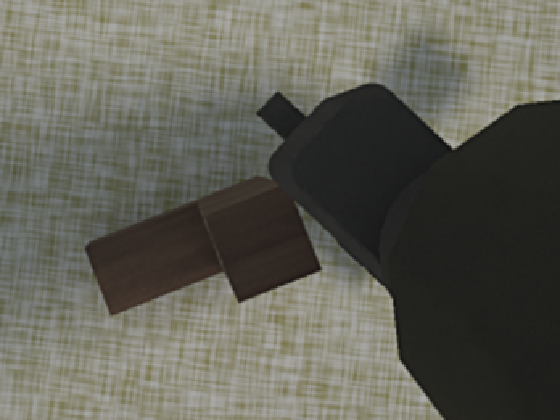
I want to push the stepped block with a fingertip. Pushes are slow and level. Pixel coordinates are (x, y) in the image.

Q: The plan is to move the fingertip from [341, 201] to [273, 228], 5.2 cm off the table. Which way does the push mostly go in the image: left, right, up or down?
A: left

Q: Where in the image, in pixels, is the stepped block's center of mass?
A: [218, 238]

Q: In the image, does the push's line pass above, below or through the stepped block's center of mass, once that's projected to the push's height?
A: Through it

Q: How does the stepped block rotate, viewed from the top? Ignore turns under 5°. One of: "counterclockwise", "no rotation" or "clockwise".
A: no rotation
